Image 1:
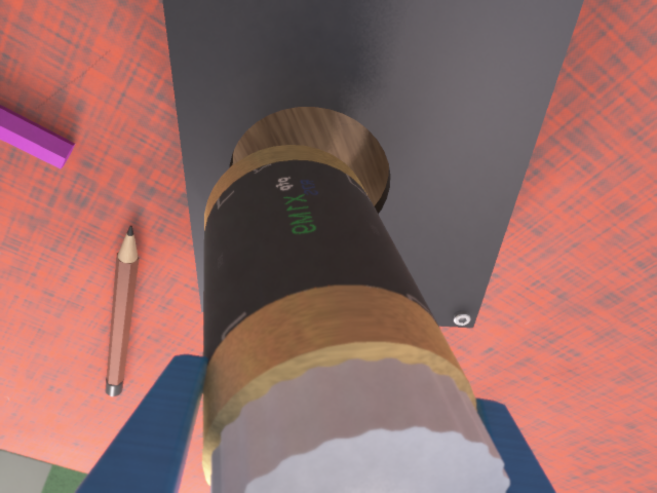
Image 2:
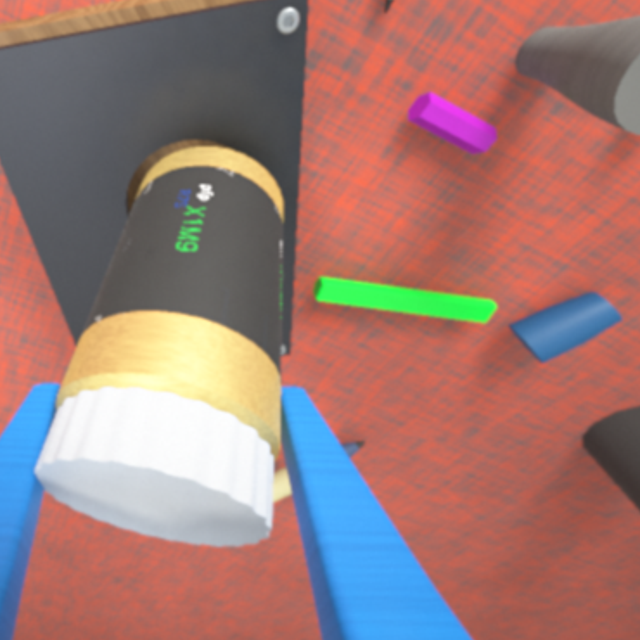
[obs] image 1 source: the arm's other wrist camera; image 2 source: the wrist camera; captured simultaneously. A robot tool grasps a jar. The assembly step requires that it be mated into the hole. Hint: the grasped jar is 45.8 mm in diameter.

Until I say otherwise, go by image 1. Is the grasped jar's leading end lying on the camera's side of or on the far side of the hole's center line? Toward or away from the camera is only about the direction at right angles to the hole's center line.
Far side
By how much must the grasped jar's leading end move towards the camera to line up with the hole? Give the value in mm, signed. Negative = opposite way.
5
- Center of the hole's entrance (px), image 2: (192, 205)
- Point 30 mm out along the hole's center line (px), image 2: (196, 255)
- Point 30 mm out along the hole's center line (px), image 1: (303, 246)
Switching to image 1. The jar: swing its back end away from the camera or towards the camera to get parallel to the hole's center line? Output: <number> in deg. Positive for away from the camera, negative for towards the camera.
7
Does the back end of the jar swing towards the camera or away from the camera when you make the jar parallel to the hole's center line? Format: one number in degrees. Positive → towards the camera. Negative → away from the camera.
-7
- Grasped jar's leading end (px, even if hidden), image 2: (209, 207)
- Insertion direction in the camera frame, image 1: [0.03, -0.62, 0.78]
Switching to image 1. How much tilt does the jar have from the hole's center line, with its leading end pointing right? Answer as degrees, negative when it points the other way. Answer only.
-11
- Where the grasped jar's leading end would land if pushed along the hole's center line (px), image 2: (206, 190)
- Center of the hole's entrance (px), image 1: (309, 182)
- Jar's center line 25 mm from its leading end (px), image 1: (300, 269)
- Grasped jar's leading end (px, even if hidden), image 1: (287, 218)
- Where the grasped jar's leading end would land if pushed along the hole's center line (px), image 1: (290, 195)
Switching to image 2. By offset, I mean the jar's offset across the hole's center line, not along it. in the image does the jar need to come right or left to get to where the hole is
left
